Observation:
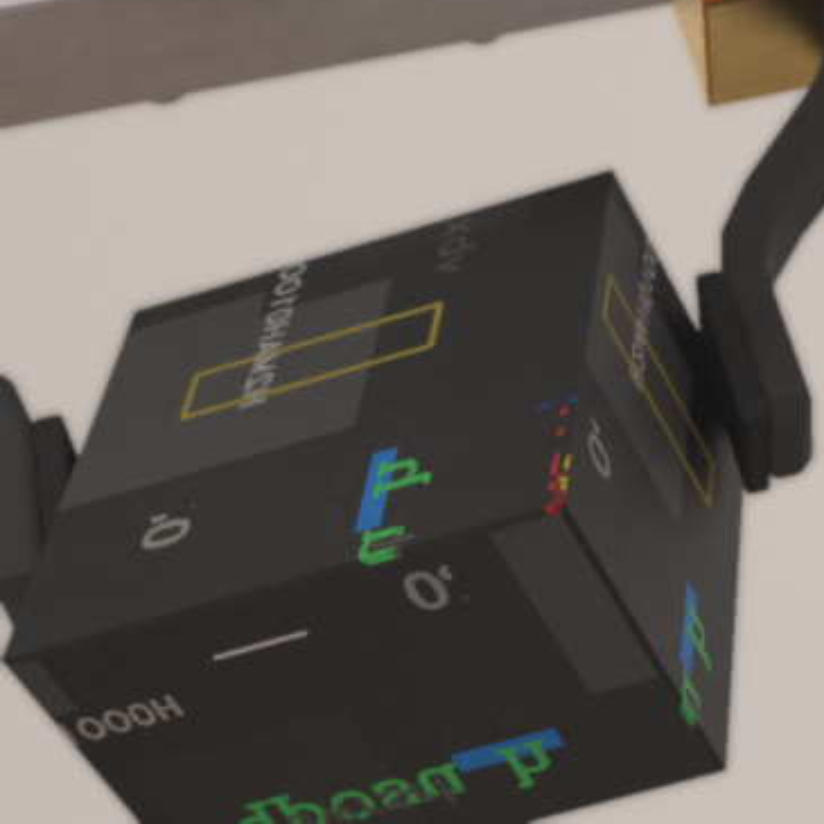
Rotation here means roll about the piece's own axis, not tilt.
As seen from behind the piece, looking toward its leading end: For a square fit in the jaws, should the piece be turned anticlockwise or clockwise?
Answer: anticlockwise

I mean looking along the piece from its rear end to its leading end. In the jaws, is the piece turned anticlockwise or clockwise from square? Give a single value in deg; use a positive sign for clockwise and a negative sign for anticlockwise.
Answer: 17
